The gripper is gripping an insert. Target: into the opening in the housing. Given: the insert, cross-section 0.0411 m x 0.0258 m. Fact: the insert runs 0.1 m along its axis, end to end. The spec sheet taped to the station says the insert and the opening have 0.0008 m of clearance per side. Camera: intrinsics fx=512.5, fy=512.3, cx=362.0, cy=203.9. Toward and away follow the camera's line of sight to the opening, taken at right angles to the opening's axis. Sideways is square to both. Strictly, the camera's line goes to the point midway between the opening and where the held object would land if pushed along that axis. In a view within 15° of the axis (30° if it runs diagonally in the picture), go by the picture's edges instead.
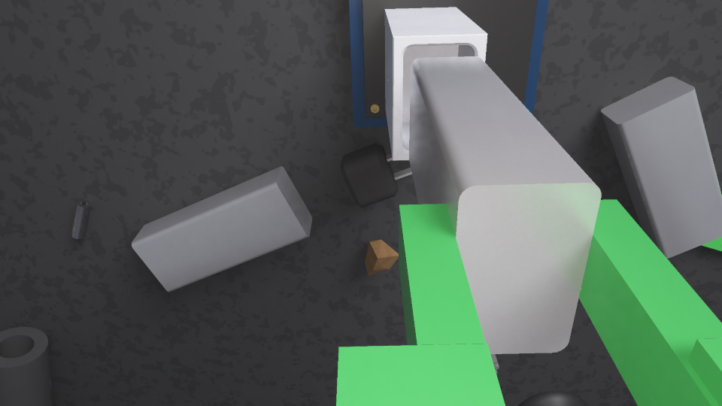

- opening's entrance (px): (437, 101)
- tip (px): (444, 113)
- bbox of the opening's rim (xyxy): [402, 45, 476, 152]
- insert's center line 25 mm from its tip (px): (455, 138)
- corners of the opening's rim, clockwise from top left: (403, 47), (476, 45), (468, 150), (402, 152)
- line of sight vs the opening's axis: 19°
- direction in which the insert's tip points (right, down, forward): [0.00, -0.48, 0.88]
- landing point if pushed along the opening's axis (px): (439, 100)
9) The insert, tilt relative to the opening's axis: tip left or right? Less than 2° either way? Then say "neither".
neither
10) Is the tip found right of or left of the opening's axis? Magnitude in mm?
0.7 mm right
